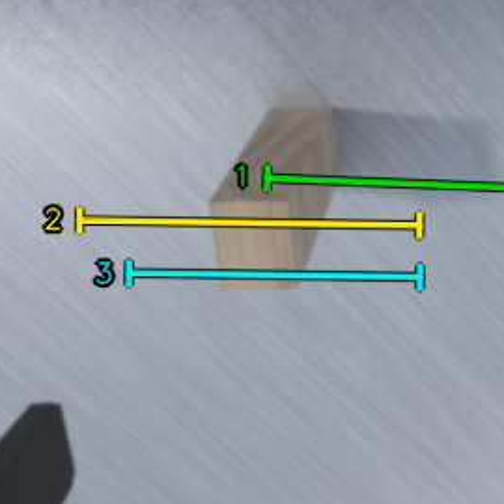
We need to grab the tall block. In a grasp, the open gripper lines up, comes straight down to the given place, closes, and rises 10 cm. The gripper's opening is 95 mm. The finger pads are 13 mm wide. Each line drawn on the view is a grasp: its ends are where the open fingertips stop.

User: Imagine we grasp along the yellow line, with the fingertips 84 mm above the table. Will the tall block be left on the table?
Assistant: Yes.
